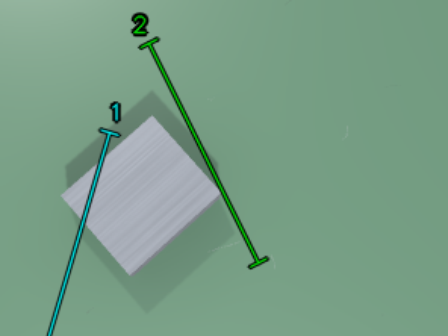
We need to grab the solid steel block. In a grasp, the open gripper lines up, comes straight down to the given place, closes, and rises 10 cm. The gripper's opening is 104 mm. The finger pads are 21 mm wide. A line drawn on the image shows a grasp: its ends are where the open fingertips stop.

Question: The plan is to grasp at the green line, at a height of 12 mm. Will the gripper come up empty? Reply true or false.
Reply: true
